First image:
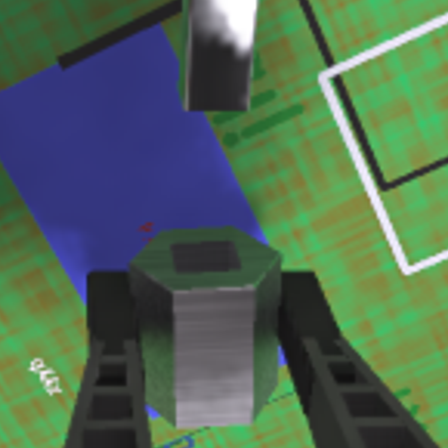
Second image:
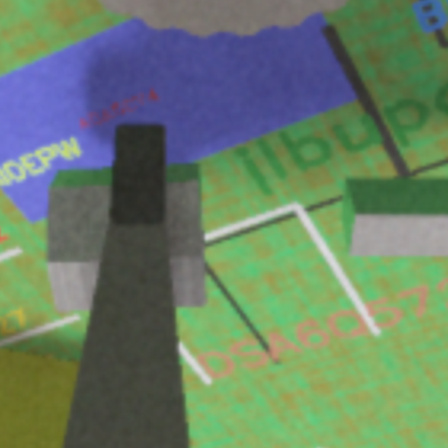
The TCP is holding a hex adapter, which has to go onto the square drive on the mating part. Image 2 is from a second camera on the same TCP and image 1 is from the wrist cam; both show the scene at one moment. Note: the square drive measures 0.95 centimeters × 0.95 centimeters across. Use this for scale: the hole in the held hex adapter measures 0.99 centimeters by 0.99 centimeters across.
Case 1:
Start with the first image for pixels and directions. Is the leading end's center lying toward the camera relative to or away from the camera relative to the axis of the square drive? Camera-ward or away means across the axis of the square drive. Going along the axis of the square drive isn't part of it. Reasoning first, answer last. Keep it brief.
The first image: leading end at (205, 256), square drive at (213, 99)
The second image: leading end at (203, 232), square drive at (347, 216)
Let g be the gap along the axis, d the offset away from the first image's camera, and s the offset to the right in the first image
s ≈ 0.4 mm
In the first image it looks 23.6 mm out along the axis: 0.94 g - 0.34 d = 23.6
In the second image it looks 2.6 mm across the axis (down is positive): -0.62 d + 0.78 s = 2.6
Solving: g = 23.8 mm, d = -3.7 mm
Answer: toward
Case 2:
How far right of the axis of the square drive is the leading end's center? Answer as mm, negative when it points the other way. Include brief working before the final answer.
Leading end at (205, 256), square drive at (213, 99)
Gap along the axis ≈ 23.8 mm
Pushed straight on, it lands at (215, 108)
Its miss has a component of 2.5 px right
Scale that way ≈ 7.02 px/mm
Offset = 2.5 / 7.02 = 0.4 mm
Answer: 0.4
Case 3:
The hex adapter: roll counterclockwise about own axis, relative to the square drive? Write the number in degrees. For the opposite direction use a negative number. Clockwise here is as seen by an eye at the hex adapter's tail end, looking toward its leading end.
-1
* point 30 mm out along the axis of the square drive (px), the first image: (201, 280)
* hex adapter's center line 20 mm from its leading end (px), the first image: (205, 367)
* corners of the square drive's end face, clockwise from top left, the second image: (346, 175), (355, 217), (349, 258), (340, 215)
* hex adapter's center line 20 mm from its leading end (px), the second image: (81, 237)
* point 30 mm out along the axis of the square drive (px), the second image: (165, 215)
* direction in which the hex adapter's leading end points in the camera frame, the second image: [1.00, -0.06, -0.08]
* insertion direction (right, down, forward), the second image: [1.00, 0.00, -0.04]
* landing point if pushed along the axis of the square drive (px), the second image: (351, 232)
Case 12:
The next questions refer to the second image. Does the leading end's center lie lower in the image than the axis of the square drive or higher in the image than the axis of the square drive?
lower
